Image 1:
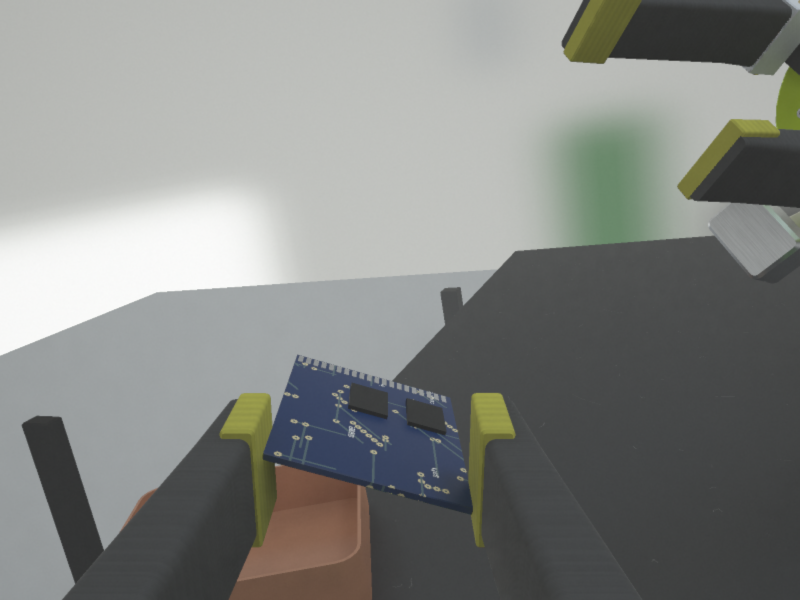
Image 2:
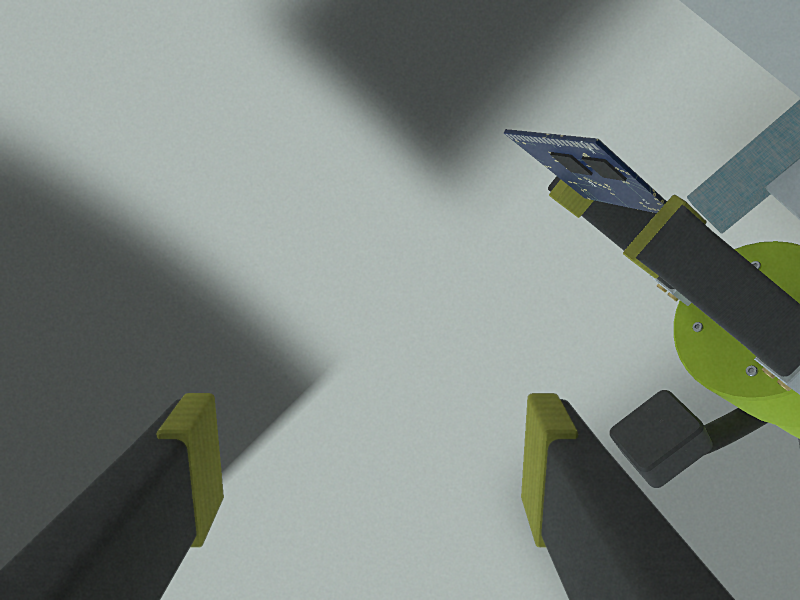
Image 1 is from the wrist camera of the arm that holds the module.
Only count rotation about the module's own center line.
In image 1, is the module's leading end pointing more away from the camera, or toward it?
away

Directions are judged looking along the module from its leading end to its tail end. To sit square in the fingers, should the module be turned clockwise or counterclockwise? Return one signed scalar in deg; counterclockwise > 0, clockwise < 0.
-18

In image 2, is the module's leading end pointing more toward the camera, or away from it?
toward

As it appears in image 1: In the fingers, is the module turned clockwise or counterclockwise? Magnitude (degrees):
clockwise, 18°

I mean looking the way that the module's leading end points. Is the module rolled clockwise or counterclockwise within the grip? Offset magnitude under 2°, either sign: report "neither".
clockwise
